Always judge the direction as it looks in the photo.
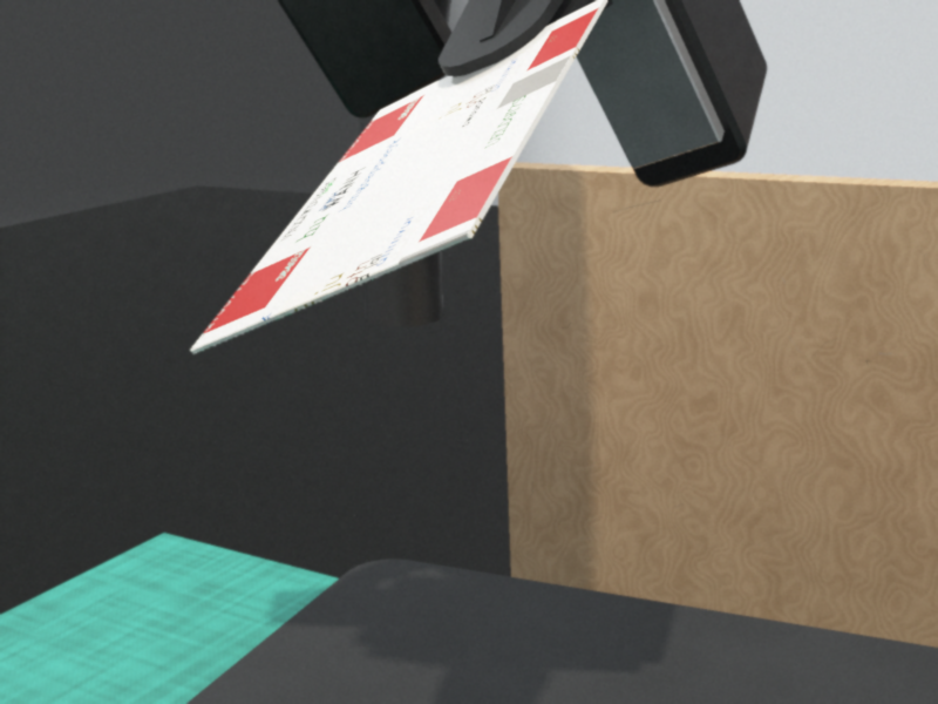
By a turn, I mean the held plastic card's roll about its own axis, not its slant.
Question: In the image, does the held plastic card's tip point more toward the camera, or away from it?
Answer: Toward
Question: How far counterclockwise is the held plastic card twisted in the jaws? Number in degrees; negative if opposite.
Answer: 5
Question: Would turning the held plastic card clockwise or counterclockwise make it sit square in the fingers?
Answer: Clockwise
